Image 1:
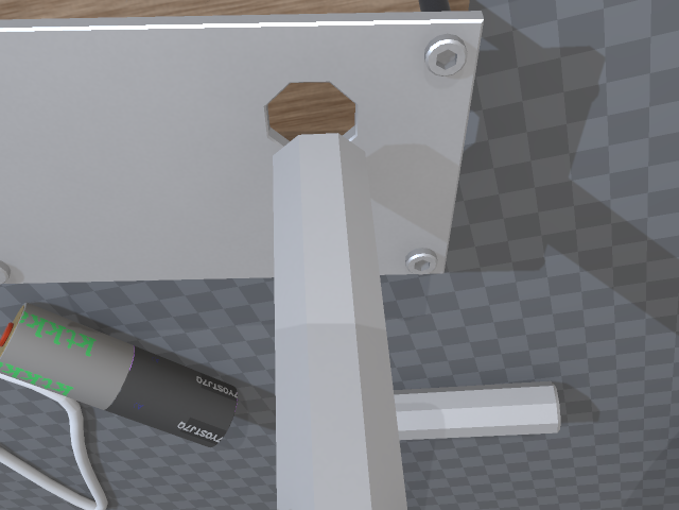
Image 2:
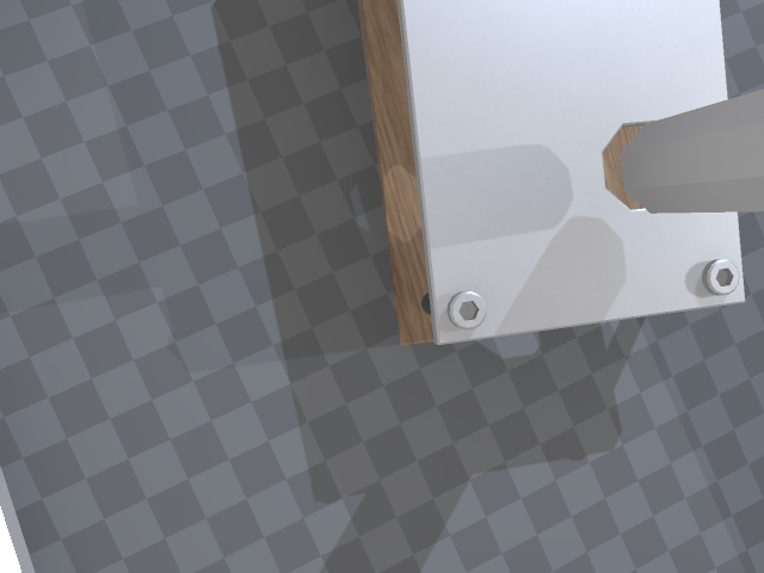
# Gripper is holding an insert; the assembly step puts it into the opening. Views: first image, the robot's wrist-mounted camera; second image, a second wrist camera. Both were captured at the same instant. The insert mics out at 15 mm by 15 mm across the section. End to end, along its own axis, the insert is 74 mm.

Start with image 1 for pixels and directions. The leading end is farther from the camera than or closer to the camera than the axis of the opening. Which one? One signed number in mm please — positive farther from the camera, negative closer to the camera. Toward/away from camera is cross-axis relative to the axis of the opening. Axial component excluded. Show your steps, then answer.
Image 1: leading end at (319, 162), opening at (311, 121)
Image 2: leading end at (662, 167), opening at (643, 166)
Let g be the gap along the axis, d the offset away from image 1's camera, and s the offset to the right in image 1
s ≈ 1.3 mm
In image 1 it looks 6.6 mm out along the axis: 0.6 g + 0.8 d - 0.01 s = 6.6
In image 2 it looks 2.9 mm out along the axis: 0.5 g - 0.86 d - 0.14 s = 2.9
Solving: g = 8.9 mm, d = 1.6 mm
Final answer: +1.6
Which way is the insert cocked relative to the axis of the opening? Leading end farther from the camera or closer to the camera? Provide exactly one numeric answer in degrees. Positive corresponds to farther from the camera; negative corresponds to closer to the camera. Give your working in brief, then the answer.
Leading end at (319, 162)
50 mm back along its center line: (338, 457)
If it were straight, that would be at (320, 438)
The difference has a component of 22.0 px farther from the camera
At about 3.84 px/mm, that's 22.0 / 3.84 = 5.7 mm
Its rear end leans asin(5.7 / 50) = 7° that way, so its leading end points closer to the camera
Final answer: -7
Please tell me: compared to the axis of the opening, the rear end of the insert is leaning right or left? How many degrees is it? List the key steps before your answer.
Leading end at (319, 162)
50 mm back along its center line: (338, 457)
If it were straight, that would be at (320, 438)
The difference has a component of 18.8 px right
At about 8.26 px/mm, that's 18.8 / 8.26 = 2.3 mm
Its rear end leans asin(2.3 / 50) = 3° that way, so its leading end points left
Final answer: Right, 3 deg
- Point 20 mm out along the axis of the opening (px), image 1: (311, 201)
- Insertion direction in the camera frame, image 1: [-0.03, -0.74, 0.67]
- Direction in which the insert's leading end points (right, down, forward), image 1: [-0.07, -0.81, 0.58]
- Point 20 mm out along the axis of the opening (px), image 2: (710, 150)
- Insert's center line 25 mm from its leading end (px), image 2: (741, 155)
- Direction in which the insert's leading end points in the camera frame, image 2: [-0.08, -0.09, 0.99]
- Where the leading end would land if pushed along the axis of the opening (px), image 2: (636, 173)
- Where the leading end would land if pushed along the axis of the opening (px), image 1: (319, 129)
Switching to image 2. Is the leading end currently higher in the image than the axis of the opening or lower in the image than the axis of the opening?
Lower
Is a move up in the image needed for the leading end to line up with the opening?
Yes
